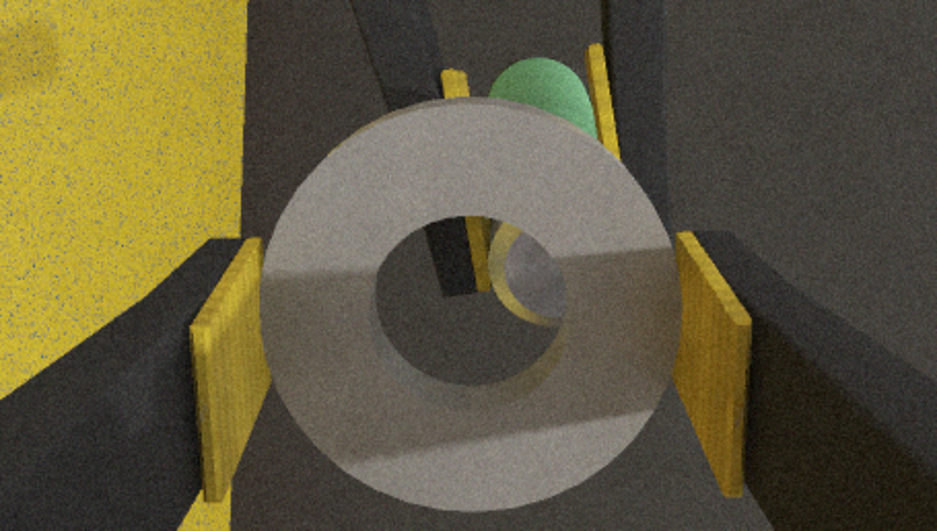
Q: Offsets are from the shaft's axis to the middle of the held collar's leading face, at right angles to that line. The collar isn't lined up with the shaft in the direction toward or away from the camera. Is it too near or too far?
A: Too far
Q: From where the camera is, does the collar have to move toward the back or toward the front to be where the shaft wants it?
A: front
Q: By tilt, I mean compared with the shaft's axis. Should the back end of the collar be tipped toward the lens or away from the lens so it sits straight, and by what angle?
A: Away from the lens, 4°
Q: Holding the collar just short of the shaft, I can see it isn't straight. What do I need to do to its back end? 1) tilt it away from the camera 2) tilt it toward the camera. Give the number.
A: 1
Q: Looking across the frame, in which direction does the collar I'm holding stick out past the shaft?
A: To the left.
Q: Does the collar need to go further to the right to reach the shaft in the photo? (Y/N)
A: Y
